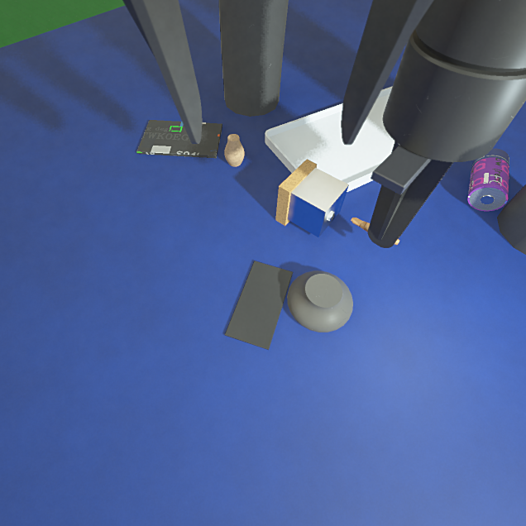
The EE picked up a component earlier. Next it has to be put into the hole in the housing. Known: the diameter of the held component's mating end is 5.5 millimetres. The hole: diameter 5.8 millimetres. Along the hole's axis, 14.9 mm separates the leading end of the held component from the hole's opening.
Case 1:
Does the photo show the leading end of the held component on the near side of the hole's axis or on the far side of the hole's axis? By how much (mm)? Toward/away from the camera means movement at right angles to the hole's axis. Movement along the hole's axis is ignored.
Unclear from this view: somewhere between 11.0 mm to the near side and 8.0 mm to the far side. A closer look or another angle would help.
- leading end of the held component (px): [351, 219]
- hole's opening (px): [332, 217]
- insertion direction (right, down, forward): [-0.80, -0.51, 0.33]
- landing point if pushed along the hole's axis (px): [336, 210]
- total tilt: 3°
